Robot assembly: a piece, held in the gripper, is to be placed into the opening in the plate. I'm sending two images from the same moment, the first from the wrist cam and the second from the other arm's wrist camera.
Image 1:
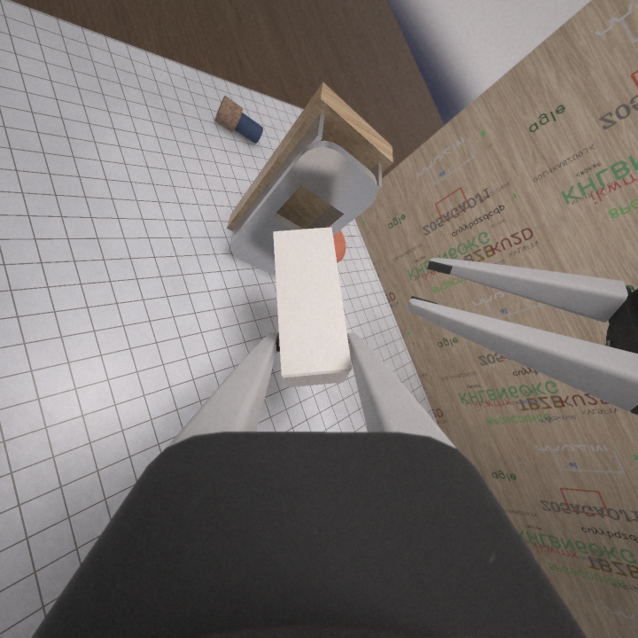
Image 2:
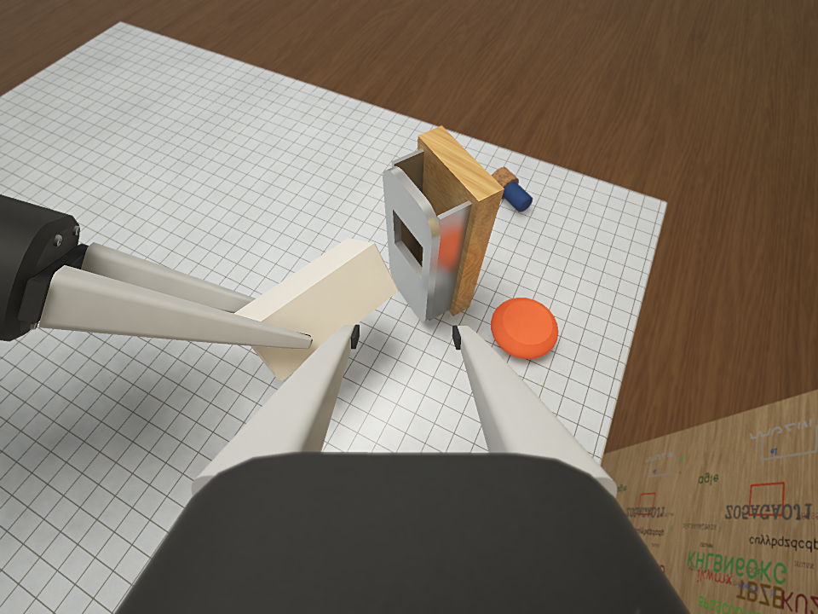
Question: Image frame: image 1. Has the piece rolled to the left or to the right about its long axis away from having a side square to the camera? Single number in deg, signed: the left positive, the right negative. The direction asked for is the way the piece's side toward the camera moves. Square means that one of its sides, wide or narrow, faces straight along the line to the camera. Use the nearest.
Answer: -2
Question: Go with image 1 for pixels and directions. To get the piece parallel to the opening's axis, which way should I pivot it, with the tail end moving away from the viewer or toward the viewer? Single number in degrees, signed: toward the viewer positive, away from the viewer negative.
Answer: +4
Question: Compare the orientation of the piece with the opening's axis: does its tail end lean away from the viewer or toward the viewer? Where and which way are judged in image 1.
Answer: Away
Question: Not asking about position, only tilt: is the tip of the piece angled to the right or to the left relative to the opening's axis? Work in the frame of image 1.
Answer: Left
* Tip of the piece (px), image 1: (303, 245)
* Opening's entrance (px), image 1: (307, 215)
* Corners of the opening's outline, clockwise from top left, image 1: (301, 184), (344, 214), (312, 240), (272, 217)
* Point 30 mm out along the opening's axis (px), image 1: (303, 247)
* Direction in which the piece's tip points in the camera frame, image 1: [-0.10, -0.93, 0.36]
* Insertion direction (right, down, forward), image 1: [0.08, -0.89, 0.44]
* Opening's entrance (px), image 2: (407, 245)
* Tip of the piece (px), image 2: (373, 263)
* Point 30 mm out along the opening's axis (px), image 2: (369, 264)
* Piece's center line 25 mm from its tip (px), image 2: (344, 284)
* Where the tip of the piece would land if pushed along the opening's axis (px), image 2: (407, 246)
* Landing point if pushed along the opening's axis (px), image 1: (306, 216)
